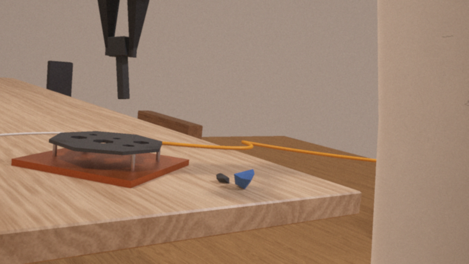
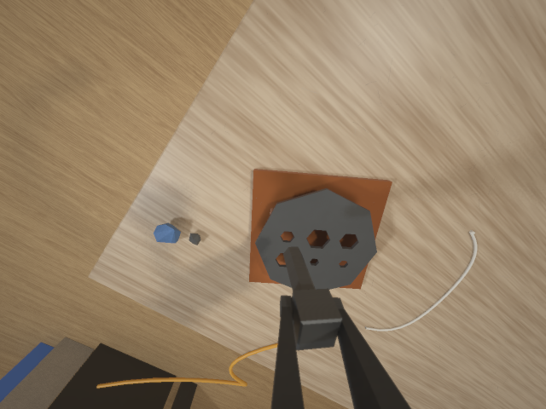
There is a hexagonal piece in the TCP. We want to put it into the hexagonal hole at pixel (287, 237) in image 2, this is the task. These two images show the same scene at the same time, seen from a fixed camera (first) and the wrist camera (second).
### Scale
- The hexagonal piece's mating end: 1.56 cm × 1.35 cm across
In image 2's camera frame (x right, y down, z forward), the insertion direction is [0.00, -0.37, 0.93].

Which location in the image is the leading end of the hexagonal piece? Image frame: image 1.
(123, 99)

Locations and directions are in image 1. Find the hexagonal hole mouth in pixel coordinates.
(128, 145)

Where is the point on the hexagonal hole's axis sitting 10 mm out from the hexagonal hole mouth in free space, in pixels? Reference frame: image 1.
(129, 137)

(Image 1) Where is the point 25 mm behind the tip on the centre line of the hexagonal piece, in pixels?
(122, 77)

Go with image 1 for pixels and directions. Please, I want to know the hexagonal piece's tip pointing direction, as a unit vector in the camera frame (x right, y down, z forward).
[0.03, 1.00, 0.07]

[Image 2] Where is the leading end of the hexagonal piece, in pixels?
(292, 253)

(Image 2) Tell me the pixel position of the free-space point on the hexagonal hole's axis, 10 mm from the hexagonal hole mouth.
(287, 242)

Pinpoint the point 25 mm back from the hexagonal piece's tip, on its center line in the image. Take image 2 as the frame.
(299, 274)

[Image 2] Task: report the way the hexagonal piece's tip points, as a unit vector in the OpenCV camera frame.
[-0.15, -0.40, 0.91]

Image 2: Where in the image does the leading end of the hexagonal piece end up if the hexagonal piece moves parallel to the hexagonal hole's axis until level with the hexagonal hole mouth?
(289, 221)

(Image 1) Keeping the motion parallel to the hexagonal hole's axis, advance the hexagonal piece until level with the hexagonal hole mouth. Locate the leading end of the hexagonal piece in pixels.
(120, 147)

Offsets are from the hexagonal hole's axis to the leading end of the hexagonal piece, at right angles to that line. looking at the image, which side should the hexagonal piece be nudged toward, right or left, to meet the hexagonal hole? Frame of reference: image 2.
left

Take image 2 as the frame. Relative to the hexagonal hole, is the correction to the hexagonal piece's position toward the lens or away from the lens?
Away from the lens

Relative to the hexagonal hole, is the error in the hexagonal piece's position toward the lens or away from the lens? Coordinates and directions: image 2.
Toward the lens

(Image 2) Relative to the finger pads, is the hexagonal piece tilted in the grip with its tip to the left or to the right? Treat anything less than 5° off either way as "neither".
Left

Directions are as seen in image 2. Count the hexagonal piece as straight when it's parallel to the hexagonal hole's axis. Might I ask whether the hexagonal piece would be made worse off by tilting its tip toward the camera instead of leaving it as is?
Yes

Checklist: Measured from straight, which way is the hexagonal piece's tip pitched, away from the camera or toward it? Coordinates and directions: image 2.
The tip is pitched 3° toward the camera.
